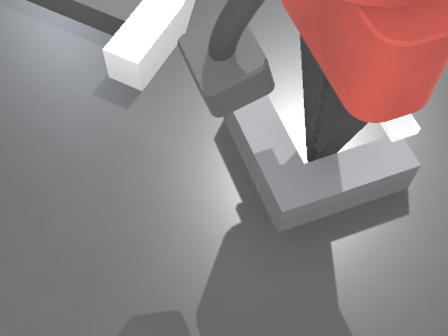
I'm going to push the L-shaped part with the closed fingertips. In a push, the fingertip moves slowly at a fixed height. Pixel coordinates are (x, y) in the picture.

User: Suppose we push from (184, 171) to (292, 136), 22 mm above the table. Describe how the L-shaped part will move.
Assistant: It slides, and turns clockwise by about 20° (seen from above).
